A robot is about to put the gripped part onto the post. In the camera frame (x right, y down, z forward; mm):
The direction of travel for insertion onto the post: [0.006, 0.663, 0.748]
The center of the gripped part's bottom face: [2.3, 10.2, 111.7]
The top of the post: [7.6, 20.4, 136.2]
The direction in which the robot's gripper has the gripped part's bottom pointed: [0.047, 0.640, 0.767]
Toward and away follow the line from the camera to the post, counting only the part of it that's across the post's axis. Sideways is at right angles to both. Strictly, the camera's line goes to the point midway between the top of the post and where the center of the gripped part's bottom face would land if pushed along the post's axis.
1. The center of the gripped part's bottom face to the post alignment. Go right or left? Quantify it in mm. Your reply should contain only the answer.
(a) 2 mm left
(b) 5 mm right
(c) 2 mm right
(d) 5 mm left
b
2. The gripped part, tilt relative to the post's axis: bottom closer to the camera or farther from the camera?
farther
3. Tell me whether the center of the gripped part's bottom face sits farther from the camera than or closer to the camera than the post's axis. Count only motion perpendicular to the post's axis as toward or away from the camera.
closer
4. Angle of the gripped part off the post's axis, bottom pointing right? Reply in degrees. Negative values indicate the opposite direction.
2
